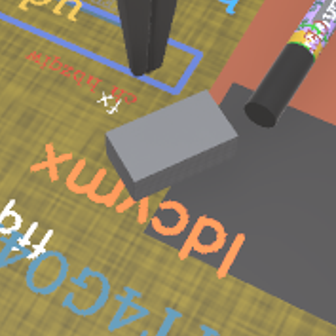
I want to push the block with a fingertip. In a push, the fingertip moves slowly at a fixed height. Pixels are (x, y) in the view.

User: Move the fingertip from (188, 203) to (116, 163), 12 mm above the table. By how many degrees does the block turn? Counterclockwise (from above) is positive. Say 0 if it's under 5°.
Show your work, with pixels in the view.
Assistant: In the view, it goes mostly left.
The center of mass is at (171, 145).
The push's line passes below the center of mass.
Pushing left, below the center of mass, turns it clockwise.
Answer: -31
